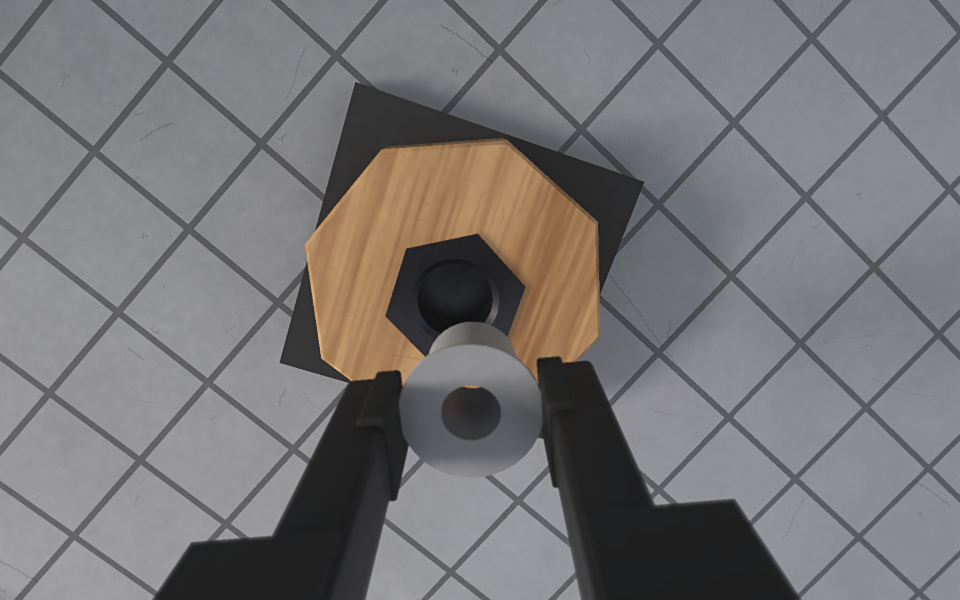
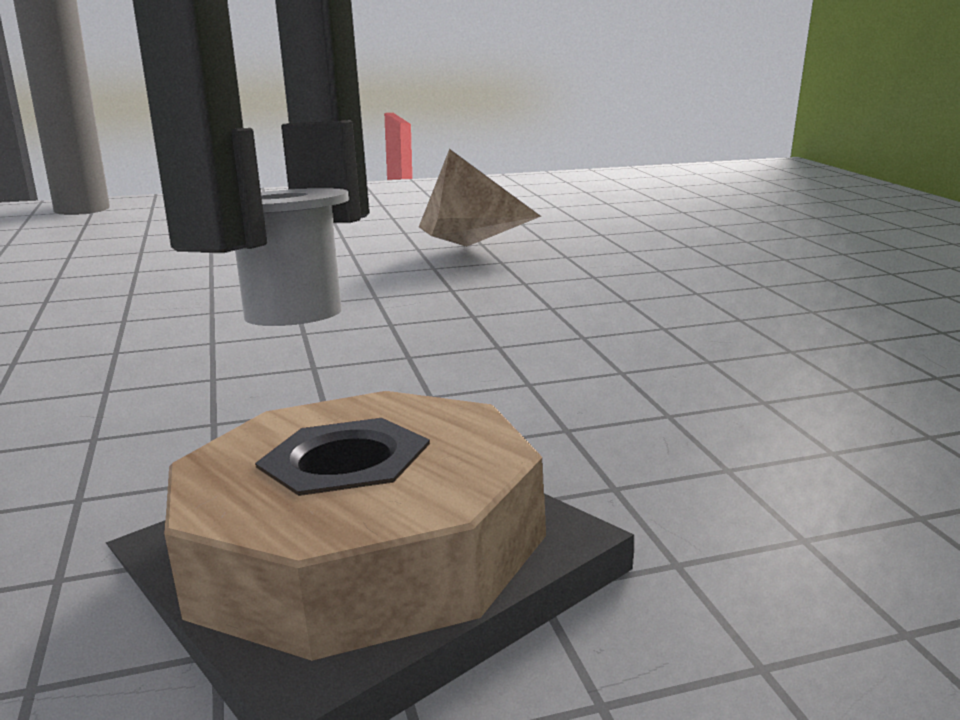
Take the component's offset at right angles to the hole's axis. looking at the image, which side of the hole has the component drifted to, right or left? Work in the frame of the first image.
right
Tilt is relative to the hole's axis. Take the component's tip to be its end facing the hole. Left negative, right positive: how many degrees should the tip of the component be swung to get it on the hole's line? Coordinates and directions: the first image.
-2°
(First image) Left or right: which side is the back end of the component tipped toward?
Left
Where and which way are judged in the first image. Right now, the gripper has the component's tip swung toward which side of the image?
Right
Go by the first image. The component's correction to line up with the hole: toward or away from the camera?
Toward
